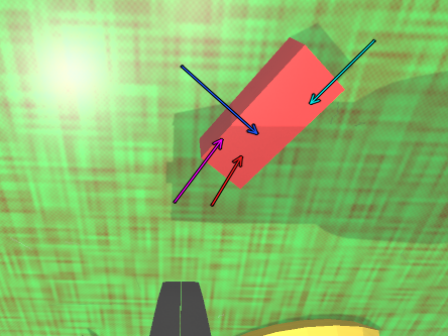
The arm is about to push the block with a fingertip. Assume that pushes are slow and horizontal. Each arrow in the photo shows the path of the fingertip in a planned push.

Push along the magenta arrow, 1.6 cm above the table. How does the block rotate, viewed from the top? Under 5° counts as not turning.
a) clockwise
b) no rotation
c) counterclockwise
a
